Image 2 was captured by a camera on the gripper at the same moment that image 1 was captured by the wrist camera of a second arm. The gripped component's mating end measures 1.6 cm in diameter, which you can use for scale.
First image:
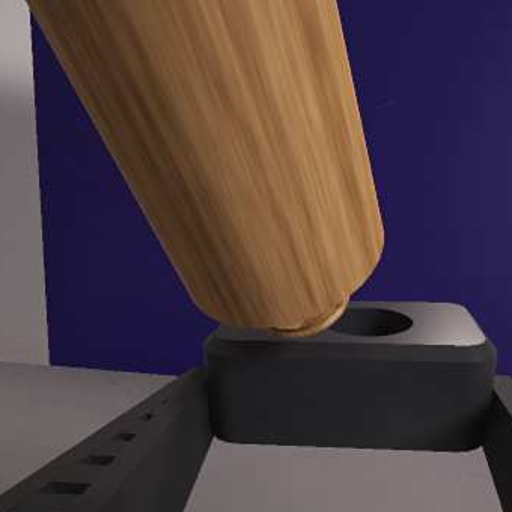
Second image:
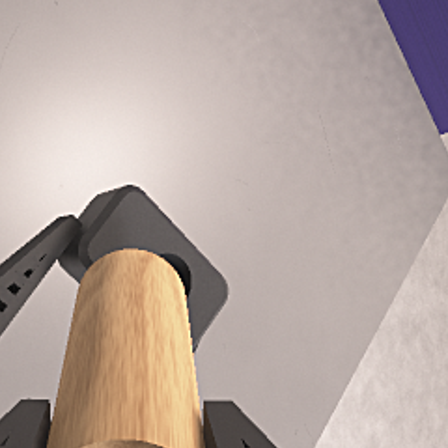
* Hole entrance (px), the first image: (366, 320)
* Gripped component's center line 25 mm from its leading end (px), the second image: (130, 321)
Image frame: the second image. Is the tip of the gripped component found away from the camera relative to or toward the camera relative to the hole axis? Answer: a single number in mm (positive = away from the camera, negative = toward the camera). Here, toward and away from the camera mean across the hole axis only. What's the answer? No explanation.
-16.0
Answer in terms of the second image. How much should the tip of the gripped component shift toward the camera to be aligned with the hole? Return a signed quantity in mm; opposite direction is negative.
-16.0
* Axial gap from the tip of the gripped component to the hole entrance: 7.0 mm
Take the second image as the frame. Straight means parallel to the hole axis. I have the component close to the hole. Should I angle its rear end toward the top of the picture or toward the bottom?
Top
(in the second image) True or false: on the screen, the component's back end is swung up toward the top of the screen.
False
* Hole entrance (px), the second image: (168, 281)
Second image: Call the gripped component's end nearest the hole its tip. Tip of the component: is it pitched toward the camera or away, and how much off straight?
Away, 29°
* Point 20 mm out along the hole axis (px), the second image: (207, 281)
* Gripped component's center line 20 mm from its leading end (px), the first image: (261, 192)
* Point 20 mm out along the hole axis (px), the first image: (370, 207)
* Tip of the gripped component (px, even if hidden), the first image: (301, 301)
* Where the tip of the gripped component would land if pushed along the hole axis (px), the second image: (119, 292)
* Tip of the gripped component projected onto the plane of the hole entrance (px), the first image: (302, 343)
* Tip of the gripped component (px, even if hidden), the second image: (131, 292)
